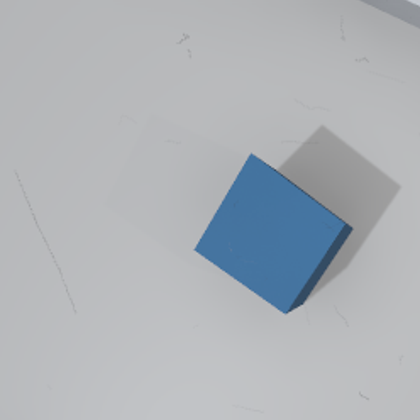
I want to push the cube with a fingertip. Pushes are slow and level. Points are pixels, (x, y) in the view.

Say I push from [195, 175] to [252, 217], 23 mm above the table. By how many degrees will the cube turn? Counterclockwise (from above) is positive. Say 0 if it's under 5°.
0
